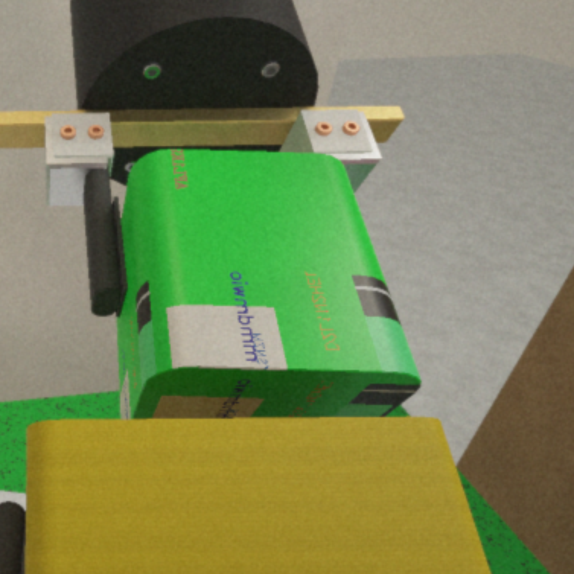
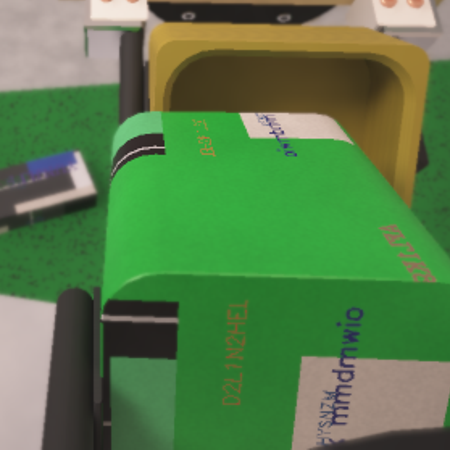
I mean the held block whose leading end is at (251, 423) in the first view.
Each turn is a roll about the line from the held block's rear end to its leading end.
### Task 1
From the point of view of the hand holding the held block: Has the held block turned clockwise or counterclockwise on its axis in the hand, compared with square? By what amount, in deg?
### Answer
0 deg
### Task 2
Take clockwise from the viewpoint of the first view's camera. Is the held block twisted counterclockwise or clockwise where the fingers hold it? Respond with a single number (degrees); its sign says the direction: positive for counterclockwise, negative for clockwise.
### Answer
0
